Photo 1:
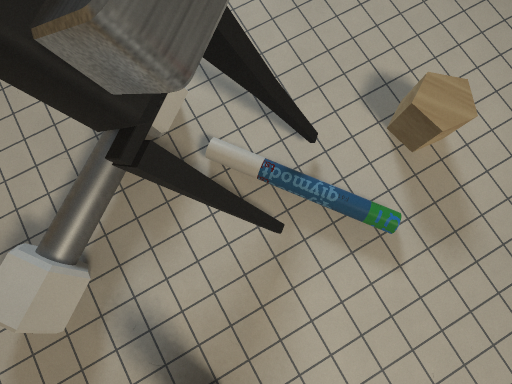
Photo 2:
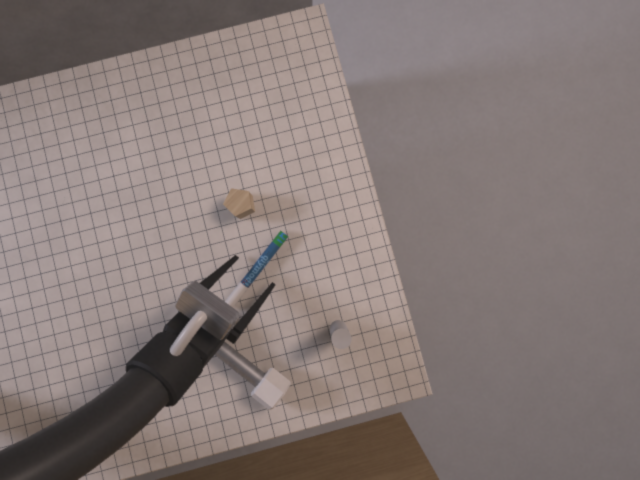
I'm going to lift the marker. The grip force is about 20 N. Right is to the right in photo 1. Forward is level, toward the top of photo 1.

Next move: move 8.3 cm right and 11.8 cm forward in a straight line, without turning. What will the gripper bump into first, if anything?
The marker
